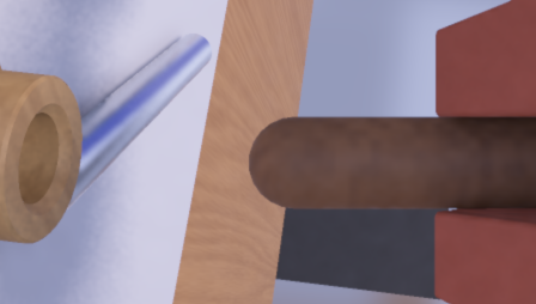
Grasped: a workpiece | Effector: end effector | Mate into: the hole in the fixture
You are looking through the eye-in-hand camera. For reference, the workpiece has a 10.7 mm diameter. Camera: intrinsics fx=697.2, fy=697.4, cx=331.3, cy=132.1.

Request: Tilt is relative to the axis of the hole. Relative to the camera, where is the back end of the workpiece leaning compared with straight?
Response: Away from the camera
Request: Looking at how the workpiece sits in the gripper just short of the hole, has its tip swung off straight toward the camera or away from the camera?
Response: Its tip has swung 4.0° toward the camera.
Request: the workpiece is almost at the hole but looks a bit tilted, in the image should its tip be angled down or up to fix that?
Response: its tip should be angled up.
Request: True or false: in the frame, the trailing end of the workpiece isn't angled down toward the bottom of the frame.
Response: True
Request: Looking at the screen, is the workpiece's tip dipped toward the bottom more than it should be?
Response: Yes
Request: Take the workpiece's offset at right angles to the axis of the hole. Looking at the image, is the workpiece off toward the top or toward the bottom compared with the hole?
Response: It's off toward the top of the image.
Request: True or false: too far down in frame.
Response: False
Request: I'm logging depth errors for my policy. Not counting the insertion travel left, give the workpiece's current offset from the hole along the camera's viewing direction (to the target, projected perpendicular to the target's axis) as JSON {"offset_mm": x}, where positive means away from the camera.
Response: {"offset_mm": -1.0}
